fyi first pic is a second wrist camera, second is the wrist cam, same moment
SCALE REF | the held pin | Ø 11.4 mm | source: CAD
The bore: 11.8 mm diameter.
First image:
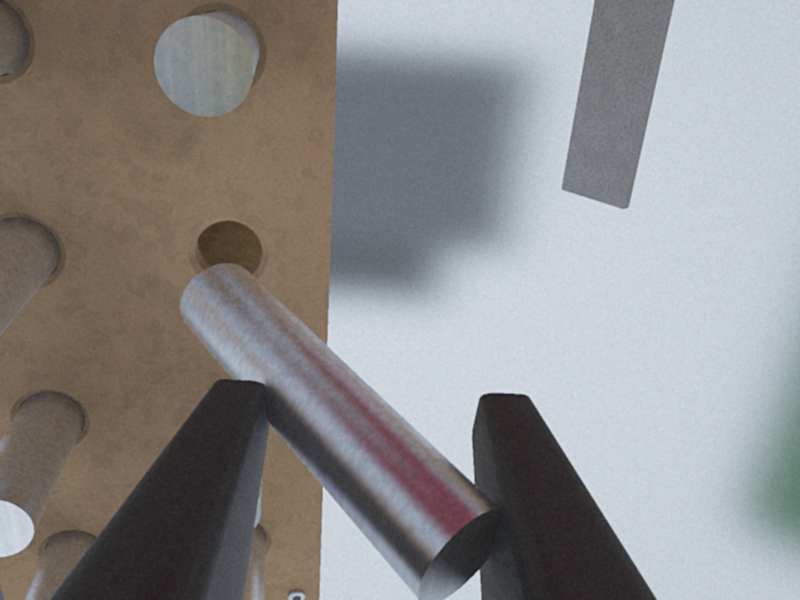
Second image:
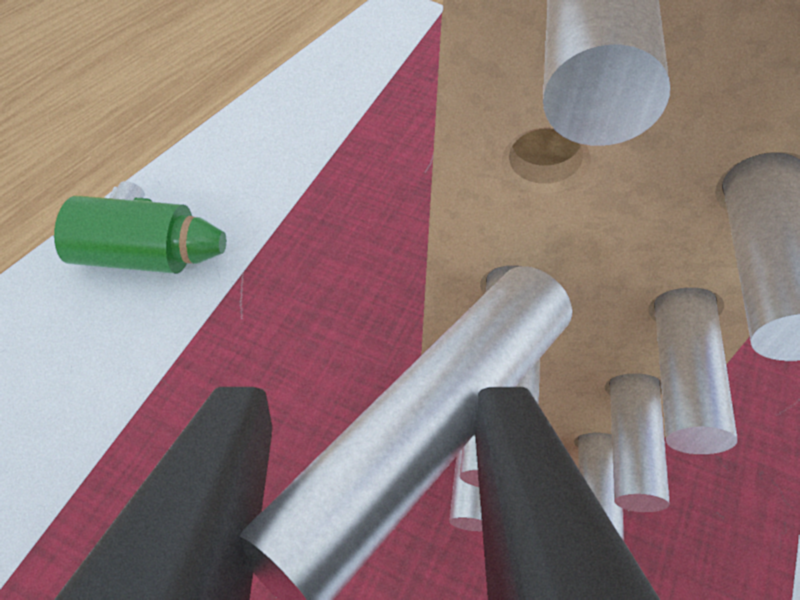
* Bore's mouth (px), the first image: (228, 253)
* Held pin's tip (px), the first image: (218, 298)
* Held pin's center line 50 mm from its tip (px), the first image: (457, 549)
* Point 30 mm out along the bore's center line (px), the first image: (215, 329)
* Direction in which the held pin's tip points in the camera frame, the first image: [-0.63, -0.48, 0.61]
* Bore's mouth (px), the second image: (545, 162)
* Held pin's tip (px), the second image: (535, 300)
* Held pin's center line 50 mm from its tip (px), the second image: (281, 572)
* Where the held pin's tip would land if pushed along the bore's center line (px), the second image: (540, 174)
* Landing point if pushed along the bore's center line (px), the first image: (229, 239)
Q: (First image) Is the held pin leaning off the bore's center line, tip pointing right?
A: No
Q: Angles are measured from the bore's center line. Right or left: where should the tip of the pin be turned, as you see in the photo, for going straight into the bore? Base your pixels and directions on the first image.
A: right
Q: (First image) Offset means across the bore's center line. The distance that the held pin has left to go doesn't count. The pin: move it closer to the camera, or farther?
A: Farther
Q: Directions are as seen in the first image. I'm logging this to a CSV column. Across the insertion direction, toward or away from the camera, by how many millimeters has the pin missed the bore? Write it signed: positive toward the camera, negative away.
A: 3
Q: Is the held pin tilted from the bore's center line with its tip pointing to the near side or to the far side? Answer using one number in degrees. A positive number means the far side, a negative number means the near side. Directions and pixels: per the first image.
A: -3
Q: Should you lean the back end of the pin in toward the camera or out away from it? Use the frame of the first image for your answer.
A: toward
